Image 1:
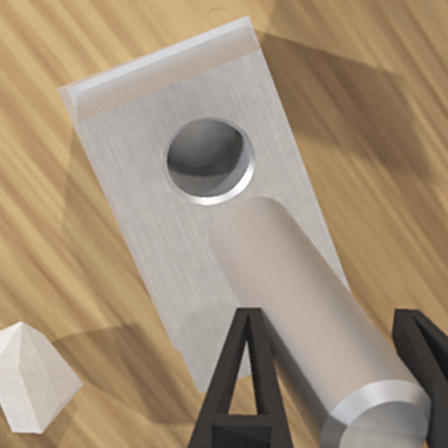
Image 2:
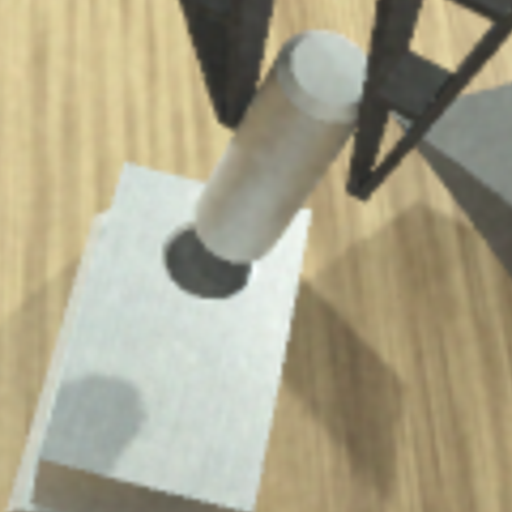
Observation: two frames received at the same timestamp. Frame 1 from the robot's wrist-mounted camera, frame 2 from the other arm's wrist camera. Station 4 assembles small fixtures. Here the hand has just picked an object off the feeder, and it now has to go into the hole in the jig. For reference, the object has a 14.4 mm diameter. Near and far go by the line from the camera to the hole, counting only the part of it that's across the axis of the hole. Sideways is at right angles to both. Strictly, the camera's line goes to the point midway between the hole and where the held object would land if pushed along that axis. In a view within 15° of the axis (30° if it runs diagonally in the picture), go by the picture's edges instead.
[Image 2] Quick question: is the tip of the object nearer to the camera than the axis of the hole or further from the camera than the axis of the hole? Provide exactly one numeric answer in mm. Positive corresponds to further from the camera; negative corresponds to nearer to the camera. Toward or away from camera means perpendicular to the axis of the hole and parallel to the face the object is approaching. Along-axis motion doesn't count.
-6
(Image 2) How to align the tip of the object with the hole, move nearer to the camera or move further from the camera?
further
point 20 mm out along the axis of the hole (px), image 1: (226, 208)
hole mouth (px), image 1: (208, 161)
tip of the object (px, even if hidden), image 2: (234, 225)
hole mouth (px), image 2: (209, 259)
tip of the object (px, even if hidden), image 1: (247, 230)
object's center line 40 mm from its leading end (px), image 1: (355, 395)
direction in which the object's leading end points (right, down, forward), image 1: [-0.21, -0.38, 0.90]
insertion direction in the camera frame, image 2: [-0.11, 0.59, 0.80]
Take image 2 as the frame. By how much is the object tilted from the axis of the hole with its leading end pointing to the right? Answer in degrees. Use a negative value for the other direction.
-7.2
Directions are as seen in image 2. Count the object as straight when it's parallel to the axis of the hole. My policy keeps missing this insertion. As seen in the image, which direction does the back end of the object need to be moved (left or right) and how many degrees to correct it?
Left, 7.2 degrees
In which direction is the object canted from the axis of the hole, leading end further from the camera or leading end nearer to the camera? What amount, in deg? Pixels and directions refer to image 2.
further, 7.5°
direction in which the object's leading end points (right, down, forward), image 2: [-0.18, 0.44, 0.88]
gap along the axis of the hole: 19 mm
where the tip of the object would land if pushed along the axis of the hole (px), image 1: (229, 185)
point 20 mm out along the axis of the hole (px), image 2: (231, 189)
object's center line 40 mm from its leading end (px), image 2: (313, 97)
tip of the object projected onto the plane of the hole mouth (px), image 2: (213, 289)
